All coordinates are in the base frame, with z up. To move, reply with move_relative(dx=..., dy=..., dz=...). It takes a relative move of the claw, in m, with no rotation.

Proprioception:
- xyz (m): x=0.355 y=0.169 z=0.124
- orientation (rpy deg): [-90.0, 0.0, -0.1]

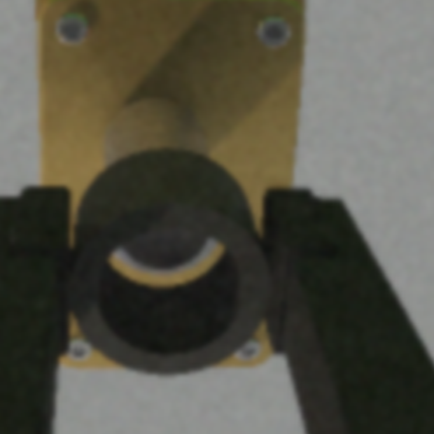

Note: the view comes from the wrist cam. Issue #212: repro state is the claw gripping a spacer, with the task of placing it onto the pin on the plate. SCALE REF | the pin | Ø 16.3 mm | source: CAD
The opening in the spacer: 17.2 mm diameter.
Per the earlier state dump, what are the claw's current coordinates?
x=0.355 y=0.169 z=0.124
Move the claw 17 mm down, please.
move_relative(dx=0.000, dy=0.000, dz=-0.017)
